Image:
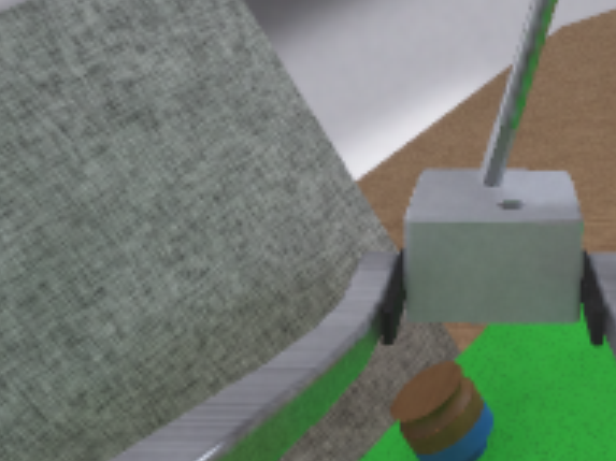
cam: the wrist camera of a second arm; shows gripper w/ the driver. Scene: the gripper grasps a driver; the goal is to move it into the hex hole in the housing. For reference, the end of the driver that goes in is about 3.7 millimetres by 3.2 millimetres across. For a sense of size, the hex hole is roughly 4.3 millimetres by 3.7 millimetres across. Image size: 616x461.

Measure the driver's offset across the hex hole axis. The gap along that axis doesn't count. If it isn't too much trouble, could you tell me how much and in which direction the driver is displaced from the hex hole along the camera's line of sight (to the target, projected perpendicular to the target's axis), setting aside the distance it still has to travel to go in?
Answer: 6.5 mm away from the camera

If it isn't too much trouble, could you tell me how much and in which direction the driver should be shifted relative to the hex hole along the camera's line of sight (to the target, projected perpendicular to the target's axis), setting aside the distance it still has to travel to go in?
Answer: 6.5 mm toward the camera

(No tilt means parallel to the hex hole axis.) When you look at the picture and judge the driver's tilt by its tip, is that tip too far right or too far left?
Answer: The tip is too far left.

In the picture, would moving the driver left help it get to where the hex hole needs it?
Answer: No
